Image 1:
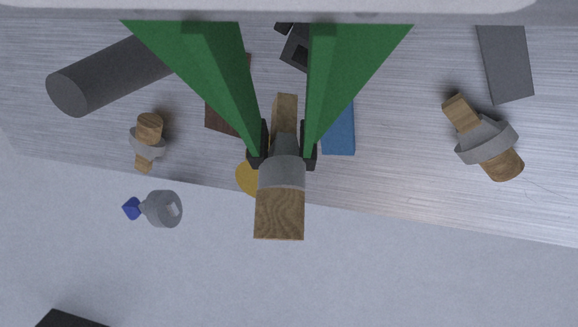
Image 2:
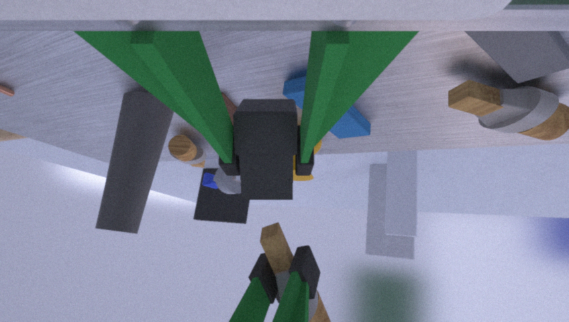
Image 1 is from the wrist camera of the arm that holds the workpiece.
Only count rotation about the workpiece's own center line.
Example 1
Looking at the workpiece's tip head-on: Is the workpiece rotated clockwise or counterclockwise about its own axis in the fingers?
counterclockwise
